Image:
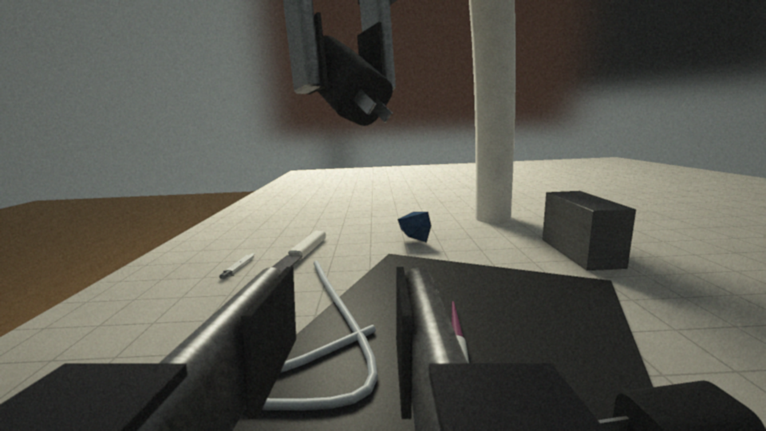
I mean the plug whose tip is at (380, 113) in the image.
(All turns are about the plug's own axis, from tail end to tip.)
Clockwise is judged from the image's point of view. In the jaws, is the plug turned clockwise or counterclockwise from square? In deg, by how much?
22.6° clockwise
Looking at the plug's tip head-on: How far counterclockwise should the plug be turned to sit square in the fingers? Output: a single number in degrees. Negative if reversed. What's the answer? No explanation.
22.6
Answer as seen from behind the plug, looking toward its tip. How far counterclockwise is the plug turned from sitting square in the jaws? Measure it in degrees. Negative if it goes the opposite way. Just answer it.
22.6
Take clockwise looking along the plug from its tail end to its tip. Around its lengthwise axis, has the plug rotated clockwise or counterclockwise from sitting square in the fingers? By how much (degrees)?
22.6° counterclockwise
